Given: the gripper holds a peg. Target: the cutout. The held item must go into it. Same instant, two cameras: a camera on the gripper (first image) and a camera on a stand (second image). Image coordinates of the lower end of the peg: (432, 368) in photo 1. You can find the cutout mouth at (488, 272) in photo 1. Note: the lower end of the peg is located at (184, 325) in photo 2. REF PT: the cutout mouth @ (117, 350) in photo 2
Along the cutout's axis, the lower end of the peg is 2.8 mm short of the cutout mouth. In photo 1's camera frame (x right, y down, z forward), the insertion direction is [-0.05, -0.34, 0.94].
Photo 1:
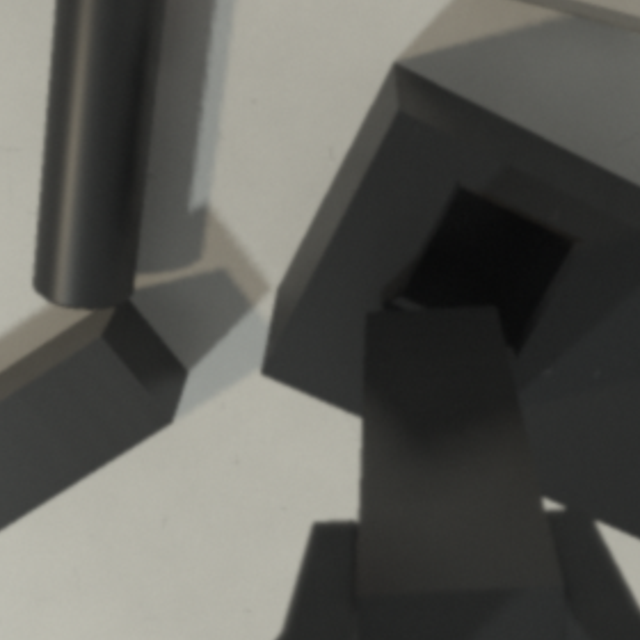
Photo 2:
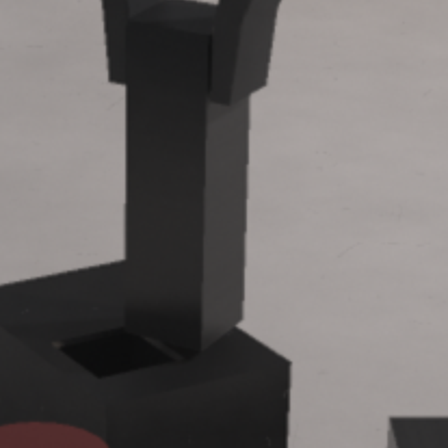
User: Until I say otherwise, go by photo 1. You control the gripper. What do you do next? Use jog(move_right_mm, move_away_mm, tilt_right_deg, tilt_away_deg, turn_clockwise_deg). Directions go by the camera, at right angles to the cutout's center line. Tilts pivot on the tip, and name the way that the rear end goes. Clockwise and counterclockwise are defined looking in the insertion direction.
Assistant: jog(10.6, -12.7, 0, 2, 29)

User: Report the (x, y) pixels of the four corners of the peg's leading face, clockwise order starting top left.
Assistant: (365, 311), (495, 306), (497, 423), (371, 429)

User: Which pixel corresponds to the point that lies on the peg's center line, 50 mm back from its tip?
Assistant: (450, 555)

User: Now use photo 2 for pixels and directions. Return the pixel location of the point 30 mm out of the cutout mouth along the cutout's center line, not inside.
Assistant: (118, 221)

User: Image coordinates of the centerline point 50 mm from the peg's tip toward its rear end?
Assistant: (188, 109)

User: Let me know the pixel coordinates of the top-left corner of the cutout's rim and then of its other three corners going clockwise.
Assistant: (56, 343), (133, 326), (178, 358), (100, 376)

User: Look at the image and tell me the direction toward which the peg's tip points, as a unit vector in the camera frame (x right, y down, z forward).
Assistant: [-0.02, 0.89, 0.45]

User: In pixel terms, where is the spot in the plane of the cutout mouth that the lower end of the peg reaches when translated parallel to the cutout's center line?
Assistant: (183, 337)

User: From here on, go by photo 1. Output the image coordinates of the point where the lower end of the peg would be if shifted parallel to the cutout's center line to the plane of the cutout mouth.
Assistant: (431, 360)

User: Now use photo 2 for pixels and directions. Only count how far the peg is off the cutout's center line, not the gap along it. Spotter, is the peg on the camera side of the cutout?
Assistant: No

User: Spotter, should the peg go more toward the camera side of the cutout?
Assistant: Yes

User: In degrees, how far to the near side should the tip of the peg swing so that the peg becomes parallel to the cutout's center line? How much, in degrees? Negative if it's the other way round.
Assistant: 2

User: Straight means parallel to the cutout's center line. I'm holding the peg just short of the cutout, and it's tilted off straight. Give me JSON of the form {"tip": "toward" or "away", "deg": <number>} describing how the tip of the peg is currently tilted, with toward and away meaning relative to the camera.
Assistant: {"tip": "away", "deg": 2}
